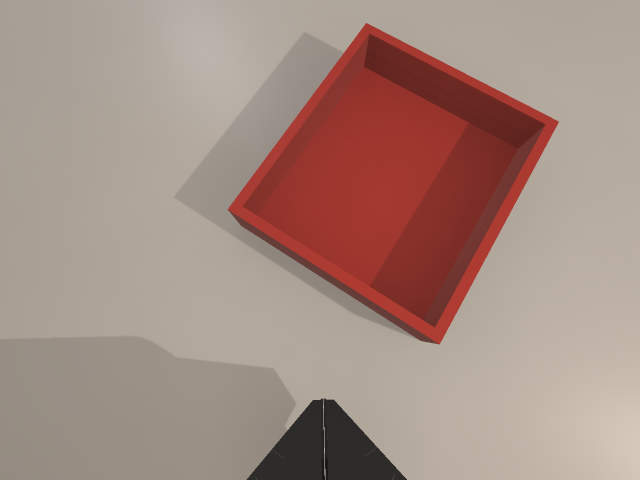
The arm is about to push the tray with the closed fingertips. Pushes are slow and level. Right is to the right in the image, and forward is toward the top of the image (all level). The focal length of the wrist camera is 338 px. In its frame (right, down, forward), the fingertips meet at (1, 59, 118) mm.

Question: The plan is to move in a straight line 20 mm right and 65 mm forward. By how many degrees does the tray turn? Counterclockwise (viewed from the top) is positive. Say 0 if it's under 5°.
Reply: 0
